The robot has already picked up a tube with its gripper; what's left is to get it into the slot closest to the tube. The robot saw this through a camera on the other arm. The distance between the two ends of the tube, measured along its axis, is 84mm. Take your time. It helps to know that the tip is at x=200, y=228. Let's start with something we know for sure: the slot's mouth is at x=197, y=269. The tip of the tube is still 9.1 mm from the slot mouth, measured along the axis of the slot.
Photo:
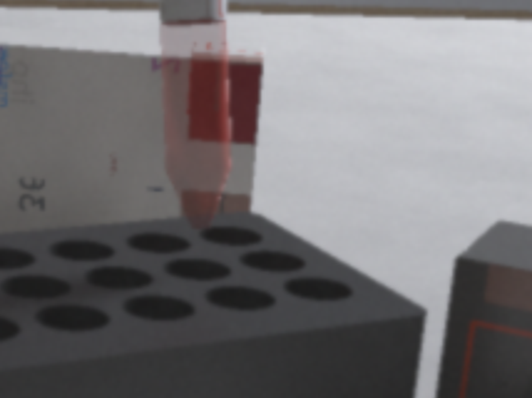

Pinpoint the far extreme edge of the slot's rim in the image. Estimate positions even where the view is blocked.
x=197, y=258
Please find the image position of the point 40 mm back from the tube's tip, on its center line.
x=193, y=33
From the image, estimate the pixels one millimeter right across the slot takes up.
4.7
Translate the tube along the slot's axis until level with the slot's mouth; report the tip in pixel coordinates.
x=197, y=269
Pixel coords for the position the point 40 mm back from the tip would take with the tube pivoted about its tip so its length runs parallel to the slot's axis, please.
x=214, y=35
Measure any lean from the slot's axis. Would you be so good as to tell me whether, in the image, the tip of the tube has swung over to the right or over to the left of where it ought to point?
It has swung 6° over to the right.
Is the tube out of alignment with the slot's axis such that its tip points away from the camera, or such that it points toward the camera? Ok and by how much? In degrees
toward, 15°
